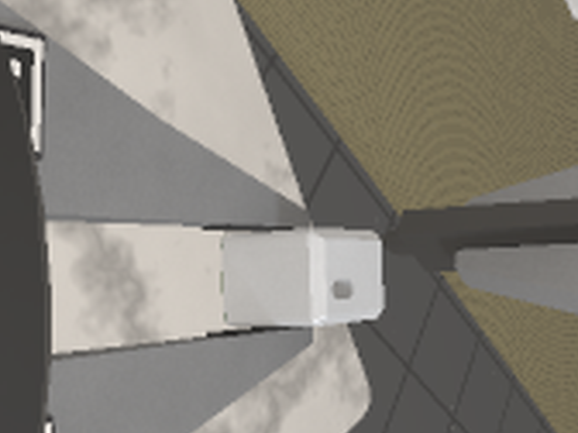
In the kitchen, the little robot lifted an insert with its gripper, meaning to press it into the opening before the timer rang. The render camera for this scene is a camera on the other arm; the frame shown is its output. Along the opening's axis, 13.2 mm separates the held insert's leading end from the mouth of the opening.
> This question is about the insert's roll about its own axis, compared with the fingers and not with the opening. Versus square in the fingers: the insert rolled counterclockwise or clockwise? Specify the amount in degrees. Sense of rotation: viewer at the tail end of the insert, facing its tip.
Can't tell exactly from this view: somewhere between 32.0 degrees clockwise and 12.0 degrees counterclockwise. I'd look again from closer, or from another side.

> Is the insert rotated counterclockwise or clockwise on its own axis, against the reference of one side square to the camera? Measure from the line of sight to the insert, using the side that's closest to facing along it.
clockwise

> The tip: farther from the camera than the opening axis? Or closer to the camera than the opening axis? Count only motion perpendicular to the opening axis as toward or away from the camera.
closer

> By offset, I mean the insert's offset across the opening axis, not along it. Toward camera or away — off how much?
6.3 mm toward the camera.

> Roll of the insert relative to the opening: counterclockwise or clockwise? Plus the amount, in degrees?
Unclear from this view: probably between 44.0 degrees clockwise and 0.0 degrees. I'd look again from closer, or from another side.

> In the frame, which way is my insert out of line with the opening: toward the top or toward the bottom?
top

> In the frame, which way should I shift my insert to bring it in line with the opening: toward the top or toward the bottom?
bottom

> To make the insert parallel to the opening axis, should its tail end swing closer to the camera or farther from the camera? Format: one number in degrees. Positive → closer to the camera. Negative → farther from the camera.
2.2
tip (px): (386, 243)
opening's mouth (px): (342, 289)
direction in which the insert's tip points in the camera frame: [-0.89, 0.03, 0.45]
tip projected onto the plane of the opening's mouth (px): (322, 247)
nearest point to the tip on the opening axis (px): (405, 287)
